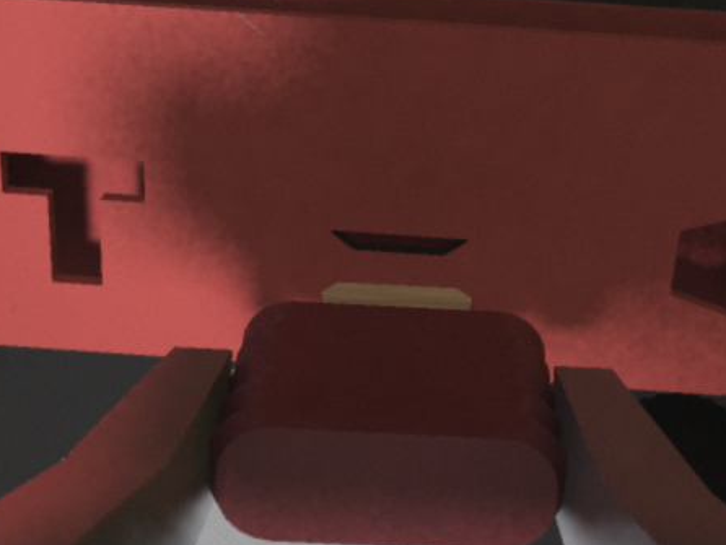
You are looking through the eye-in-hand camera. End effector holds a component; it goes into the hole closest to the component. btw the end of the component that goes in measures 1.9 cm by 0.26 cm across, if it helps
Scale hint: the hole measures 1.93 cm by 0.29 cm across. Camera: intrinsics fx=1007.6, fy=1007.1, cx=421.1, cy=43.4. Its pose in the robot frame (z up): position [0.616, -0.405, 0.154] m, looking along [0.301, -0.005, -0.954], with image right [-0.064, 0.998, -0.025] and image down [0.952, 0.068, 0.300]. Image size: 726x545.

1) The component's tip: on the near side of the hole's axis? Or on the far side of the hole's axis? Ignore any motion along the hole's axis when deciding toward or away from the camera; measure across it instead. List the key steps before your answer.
Leading end at [397, 293], hole at [398, 243]
Gap along the axis ≈ 9.6 mm
Pushed straight in, it lands at [400, 256]
Its miss has a component of 12.6 px to the far side
Scale that way ≈ 6.3 px/mm
Offset = 12.6 / 6.3 = 2.0 mm
Answer: Far side

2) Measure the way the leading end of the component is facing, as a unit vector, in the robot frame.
[0.04, -0.02, -1.00]

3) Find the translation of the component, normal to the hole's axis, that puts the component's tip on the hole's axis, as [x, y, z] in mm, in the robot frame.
[-2.0, -0.3, 0.0]

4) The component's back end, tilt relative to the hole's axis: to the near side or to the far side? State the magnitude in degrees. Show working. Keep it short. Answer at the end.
Leading end at [397, 293]
30 mm back along its center line: [389, 436]
If it were straight, that would be at [383, 447]
The difference has a component of 10.9 px to the near side
At about 8.02 px/mm, that's 10.9 / 8.02 = 1.4 mm
Its back end leans asin(1.4 / 30) = 3° that way, so its leading end points to the far side
Answer: Near side, 3 degrees

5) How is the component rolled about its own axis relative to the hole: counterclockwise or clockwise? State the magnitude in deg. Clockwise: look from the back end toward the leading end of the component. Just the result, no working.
Counterclockwise, 1 degree

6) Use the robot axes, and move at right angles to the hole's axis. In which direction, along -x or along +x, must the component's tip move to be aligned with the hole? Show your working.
Move right ≈ -0.4 mm, along [0.02, 1.00, 0.00]
Move to the far side ≈ -2.0 mm, along [1.00, -0.02, 0.00]
x: -0.4 × 0.02 + -2.0 × 1.0 = -2.0 mm
Answer: -x

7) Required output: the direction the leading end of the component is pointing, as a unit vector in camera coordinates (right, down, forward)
[0.00, -0.26, 0.97]

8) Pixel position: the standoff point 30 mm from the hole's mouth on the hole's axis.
[386, 373]
